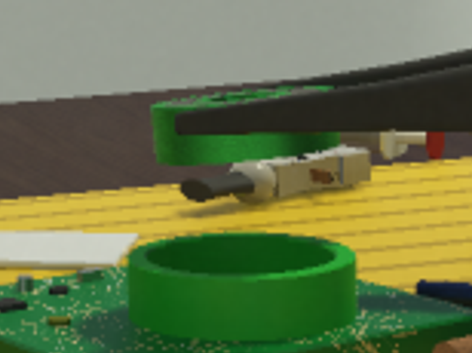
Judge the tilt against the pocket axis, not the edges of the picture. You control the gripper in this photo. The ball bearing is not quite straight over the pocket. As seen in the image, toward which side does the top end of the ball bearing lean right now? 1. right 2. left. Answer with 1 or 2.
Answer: 2
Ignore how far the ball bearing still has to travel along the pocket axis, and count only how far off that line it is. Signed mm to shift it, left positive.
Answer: 2.6 mm
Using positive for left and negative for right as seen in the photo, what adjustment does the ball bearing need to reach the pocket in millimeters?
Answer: +2.6 mm
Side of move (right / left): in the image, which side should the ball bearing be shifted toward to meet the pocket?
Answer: Left
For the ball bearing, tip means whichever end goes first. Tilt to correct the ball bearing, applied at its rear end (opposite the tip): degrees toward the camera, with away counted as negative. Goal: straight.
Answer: 5°
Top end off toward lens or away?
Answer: away
